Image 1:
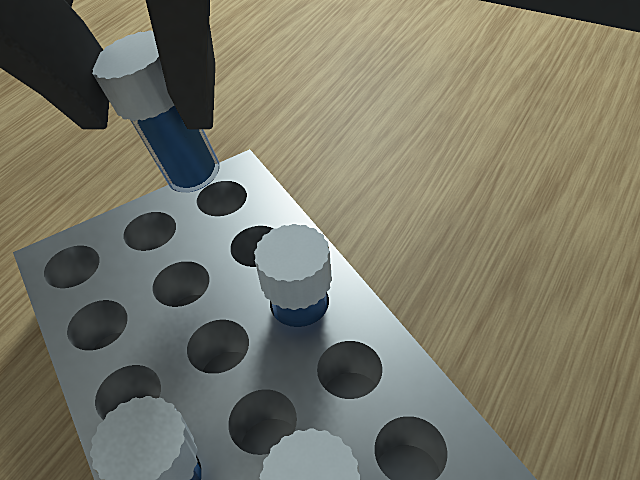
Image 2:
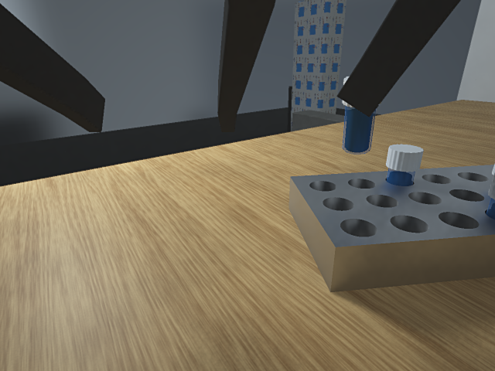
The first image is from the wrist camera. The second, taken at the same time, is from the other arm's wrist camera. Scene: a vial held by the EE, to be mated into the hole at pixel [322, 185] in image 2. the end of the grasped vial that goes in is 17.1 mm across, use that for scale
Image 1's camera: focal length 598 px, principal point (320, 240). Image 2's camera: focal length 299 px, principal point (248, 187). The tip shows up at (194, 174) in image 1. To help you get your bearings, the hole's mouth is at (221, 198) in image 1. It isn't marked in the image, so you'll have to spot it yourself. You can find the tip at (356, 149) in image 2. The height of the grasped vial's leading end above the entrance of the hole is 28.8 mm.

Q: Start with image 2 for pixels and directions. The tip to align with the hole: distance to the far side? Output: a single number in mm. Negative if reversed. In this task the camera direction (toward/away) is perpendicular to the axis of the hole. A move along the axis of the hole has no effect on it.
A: 3.7
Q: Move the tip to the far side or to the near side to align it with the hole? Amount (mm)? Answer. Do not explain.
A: far side, 3.7 mm
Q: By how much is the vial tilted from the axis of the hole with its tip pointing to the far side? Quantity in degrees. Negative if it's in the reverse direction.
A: 10
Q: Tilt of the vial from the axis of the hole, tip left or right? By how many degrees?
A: right, 1°
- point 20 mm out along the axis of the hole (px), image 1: (210, 156)
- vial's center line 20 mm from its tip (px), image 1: (167, 124)
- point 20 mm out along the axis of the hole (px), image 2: (325, 158)
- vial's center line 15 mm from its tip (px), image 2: (358, 126)
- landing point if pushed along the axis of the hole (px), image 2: (350, 190)
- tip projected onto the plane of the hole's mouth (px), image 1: (213, 236)
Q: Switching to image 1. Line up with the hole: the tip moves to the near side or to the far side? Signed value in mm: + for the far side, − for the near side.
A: 17.8
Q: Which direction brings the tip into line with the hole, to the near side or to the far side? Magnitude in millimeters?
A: far side, 17.8 mm
